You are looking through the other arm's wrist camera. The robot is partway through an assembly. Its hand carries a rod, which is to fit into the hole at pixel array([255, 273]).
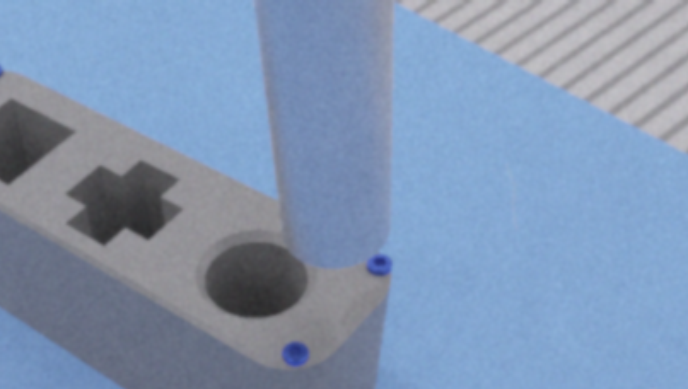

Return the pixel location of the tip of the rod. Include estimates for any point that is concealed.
(336, 234)
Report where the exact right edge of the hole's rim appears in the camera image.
(308, 273)
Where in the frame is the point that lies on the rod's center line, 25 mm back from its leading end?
(331, 141)
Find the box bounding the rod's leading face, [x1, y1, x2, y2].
[292, 203, 380, 267]
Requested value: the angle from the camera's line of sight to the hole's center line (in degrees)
43
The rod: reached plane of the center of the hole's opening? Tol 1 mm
No
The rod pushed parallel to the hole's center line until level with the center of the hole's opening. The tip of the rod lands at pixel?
(332, 294)
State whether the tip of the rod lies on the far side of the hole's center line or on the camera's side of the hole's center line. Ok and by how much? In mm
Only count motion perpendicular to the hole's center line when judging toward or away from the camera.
6.3 mm to the camera's side
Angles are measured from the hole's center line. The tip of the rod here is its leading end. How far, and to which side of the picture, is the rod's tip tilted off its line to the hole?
5° to the right
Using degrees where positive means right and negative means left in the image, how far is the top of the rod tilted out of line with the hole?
-5°
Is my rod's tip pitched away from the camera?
Yes.
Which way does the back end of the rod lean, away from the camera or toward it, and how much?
Toward the camera, 2 degrees.
